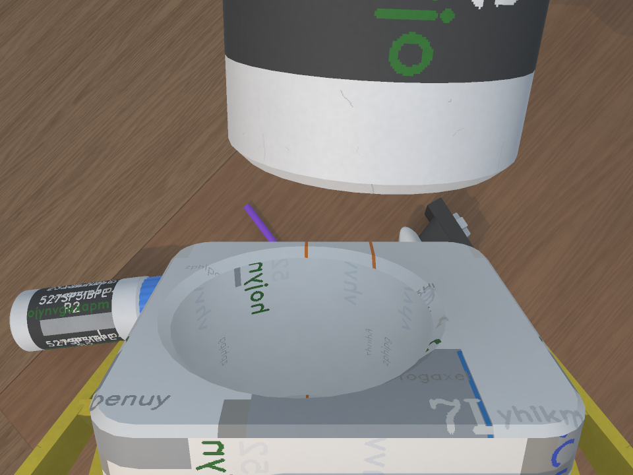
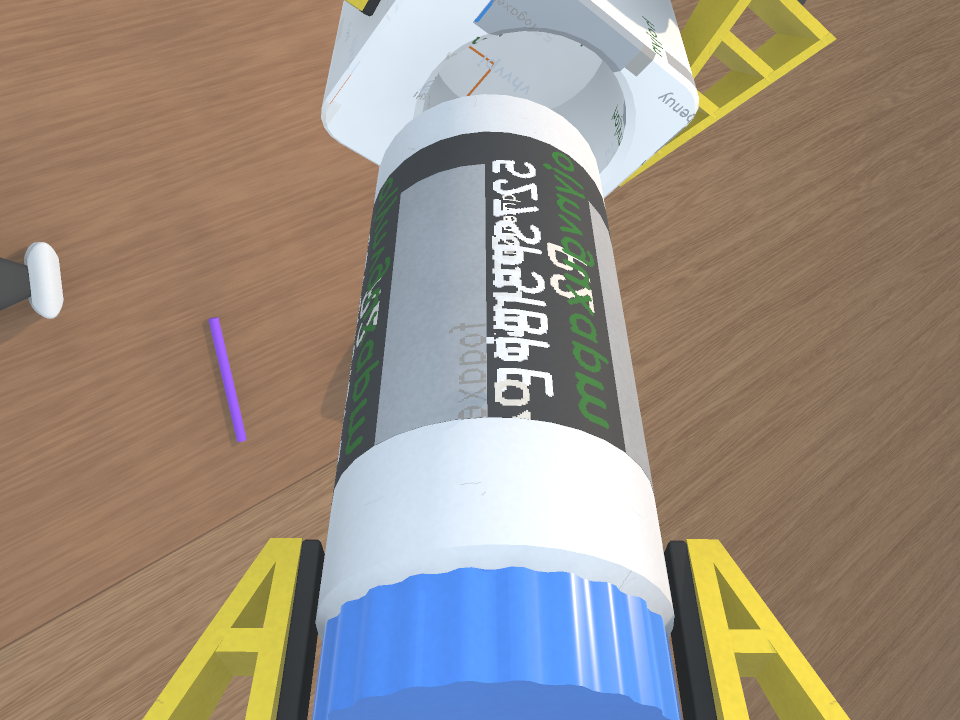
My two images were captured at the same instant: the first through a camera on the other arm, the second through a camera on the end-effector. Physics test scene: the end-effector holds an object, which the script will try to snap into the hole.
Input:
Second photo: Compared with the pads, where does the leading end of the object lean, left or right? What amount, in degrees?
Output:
0°
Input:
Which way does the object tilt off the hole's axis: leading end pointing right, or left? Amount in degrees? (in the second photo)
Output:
0°
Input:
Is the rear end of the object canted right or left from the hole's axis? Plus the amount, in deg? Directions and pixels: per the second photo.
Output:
0°
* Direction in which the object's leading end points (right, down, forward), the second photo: [0.00, -0.74, 0.67]
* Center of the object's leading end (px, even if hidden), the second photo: x=488, y=189
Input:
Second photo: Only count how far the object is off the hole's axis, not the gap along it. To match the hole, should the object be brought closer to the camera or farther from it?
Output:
Farther
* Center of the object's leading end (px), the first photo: x=369, y=148
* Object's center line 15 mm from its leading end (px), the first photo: x=376, y=51
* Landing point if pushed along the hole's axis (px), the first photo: x=362, y=305
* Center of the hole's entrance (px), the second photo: x=523, y=132
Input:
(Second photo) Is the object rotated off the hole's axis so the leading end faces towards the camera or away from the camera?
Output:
Away
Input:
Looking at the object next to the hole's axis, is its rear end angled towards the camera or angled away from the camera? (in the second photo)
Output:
Towards
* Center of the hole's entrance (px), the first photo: x=302, y=303
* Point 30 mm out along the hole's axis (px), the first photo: x=300, y=144
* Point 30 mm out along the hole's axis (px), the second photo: x=528, y=217
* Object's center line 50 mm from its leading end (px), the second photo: x=490, y=373
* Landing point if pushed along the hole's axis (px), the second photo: x=487, y=105
